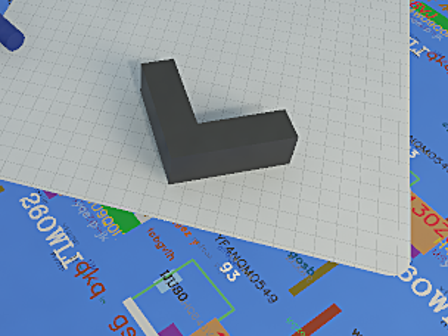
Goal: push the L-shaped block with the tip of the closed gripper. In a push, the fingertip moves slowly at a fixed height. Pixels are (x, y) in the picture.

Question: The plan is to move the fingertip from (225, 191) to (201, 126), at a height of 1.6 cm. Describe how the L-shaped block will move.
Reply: It slides along with almost no turn.
